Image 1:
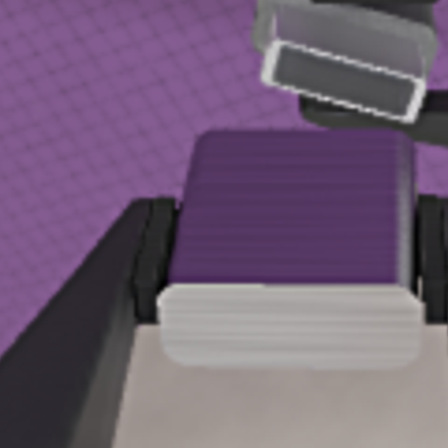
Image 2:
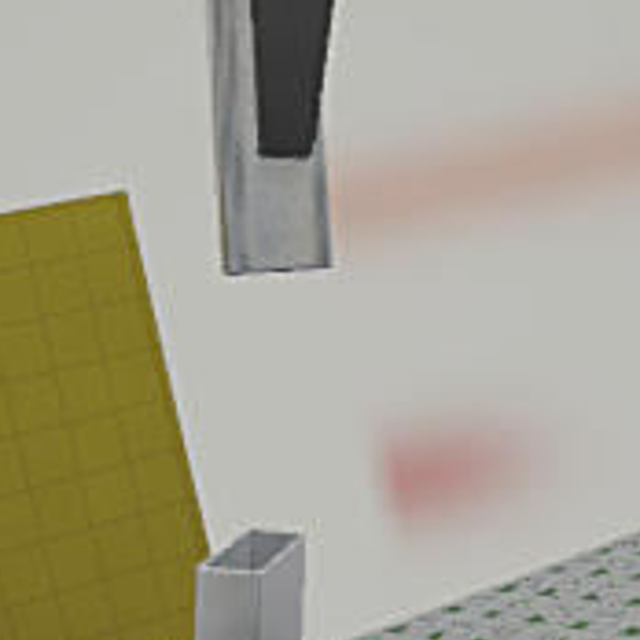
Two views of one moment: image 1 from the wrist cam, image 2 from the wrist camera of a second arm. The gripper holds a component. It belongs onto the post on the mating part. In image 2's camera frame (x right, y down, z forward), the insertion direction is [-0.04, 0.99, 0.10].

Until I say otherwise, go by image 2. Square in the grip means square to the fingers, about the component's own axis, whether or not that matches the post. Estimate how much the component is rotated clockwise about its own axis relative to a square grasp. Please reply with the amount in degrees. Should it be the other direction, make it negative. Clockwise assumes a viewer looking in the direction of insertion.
0
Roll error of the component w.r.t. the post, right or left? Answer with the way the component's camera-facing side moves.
right
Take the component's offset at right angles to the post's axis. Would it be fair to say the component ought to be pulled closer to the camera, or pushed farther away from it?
pulled
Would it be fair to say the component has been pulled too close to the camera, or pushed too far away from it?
pushed
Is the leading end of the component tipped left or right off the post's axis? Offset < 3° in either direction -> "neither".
right
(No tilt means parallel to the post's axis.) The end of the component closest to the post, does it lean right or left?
It leans right.
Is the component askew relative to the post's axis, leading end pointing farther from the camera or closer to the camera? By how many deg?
closer, 1°
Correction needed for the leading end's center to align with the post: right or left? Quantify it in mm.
left, 1.0 mm
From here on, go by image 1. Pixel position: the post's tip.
x=343, y=81
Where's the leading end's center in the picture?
x=304, y=167
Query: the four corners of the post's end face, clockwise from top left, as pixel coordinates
x=272, y=38, x=428, y=81, x=413, y=123, x=259, y=81
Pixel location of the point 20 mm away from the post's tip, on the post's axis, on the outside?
x=342, y=148
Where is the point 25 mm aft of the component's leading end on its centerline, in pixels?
x=291, y=305
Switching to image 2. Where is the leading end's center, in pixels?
x=274, y=271
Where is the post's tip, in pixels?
x=254, y=549
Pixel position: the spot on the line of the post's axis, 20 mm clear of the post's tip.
x=261, y=348
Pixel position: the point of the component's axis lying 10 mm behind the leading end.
x=267, y=171
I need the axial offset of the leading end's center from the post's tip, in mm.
27.4 mm
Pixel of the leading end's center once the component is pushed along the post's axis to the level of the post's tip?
x=264, y=540
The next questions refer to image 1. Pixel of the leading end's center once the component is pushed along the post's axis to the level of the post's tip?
x=311, y=73
